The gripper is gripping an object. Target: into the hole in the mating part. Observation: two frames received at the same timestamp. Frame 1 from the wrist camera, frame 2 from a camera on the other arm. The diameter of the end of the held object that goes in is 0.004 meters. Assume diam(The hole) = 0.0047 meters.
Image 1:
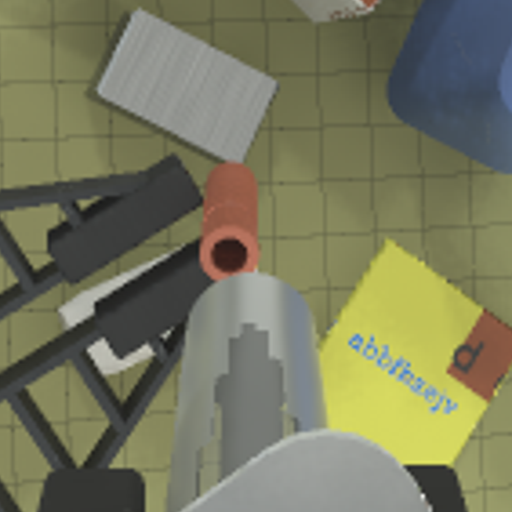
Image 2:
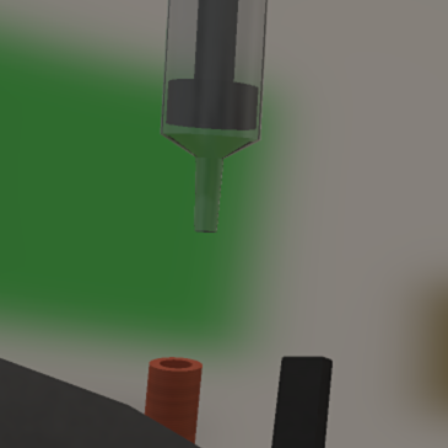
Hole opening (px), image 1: x=229, y=255
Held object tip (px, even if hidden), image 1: x=250, y=306
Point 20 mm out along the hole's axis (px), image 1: x=228, y=301
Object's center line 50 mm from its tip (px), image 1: x=251, y=438
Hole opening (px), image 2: x=176, y=363
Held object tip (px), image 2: x=205, y=231
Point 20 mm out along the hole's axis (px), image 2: x=189, y=225
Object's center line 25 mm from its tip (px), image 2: x=215, y=59
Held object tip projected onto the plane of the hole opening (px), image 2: x=193, y=362
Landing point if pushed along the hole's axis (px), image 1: x=250, y=262
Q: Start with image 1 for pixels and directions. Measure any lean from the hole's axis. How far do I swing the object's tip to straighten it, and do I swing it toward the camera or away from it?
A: 2.8°, toward the camera
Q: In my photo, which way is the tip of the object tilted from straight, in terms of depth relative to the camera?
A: Away from the camera
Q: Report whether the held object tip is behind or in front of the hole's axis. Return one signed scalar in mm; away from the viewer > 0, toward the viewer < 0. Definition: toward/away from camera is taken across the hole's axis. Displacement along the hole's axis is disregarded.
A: 1
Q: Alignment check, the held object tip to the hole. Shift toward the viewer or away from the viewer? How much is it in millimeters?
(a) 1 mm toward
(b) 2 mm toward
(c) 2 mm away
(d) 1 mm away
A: a
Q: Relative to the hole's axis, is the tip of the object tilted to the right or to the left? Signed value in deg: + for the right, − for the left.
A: 0.1
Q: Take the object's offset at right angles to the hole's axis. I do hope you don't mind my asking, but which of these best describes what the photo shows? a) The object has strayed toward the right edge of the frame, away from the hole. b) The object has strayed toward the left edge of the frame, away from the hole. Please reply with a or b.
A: a
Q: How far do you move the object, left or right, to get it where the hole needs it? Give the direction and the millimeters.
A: 3 mm left
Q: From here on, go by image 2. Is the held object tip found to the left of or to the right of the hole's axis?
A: Right
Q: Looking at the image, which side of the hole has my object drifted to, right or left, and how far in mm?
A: Right, 2 mm
